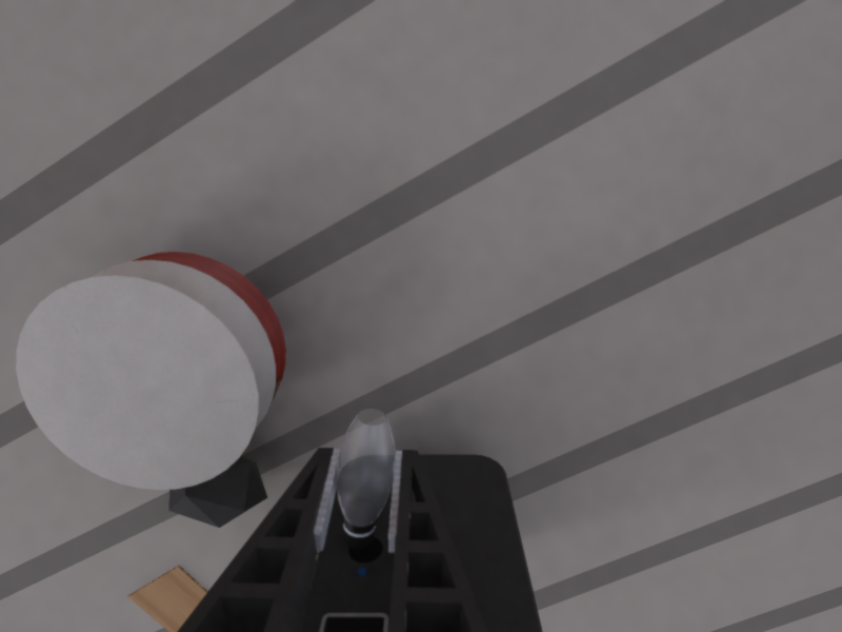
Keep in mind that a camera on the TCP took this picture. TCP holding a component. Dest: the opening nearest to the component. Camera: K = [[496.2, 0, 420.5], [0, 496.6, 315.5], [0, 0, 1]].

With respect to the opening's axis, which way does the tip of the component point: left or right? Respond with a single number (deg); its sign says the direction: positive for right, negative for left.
-8
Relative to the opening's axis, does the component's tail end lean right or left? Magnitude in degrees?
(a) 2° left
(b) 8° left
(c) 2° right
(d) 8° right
d
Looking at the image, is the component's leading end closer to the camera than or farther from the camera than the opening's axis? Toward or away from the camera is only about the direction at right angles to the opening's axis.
Farther
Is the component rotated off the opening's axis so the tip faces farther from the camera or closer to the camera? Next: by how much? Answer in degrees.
Farther, 3°
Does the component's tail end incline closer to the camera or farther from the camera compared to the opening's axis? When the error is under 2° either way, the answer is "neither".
Closer
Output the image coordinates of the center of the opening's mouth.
(365, 549)
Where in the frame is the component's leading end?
(358, 536)
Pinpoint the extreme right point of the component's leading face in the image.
(373, 536)
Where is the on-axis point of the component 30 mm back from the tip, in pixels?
(369, 437)
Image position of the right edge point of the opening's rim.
(383, 546)
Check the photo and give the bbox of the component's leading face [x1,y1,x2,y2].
[342, 524, 373, 549]
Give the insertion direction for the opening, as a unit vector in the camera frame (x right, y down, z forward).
[0.01, 0.94, 0.34]
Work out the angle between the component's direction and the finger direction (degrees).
95°
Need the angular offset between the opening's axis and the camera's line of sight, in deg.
45°
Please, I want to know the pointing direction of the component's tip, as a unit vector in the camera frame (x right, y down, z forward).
[-0.13, 0.92, 0.37]
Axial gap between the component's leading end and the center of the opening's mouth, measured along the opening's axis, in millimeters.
3 mm
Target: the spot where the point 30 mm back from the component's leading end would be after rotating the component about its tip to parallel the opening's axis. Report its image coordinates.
(350, 433)
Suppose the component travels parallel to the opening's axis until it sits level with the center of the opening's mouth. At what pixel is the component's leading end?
(358, 546)
